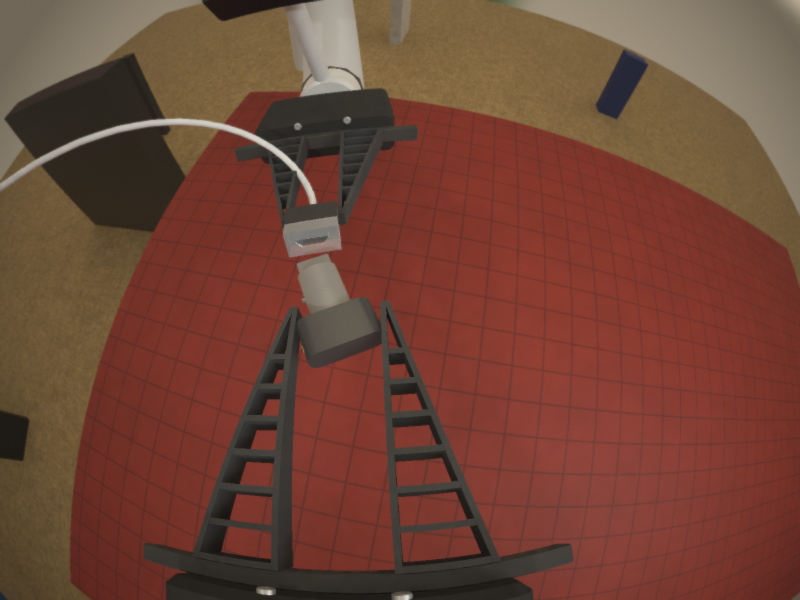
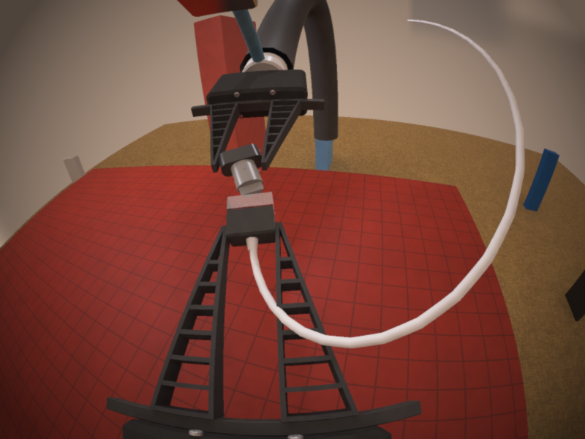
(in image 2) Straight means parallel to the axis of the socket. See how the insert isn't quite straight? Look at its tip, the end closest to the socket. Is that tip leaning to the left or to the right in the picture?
Right
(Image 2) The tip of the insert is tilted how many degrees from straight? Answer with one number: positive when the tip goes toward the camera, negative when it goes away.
+11.4°
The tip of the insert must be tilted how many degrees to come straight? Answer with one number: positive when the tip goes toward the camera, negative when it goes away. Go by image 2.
-11.4°
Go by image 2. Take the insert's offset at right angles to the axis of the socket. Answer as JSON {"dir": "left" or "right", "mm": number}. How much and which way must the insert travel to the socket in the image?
{"dir": "left", "mm": 1.0}
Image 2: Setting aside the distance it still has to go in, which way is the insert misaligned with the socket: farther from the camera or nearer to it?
Farther
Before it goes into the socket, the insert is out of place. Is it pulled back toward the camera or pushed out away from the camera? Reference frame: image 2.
Pushed out
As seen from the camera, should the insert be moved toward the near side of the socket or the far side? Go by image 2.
near
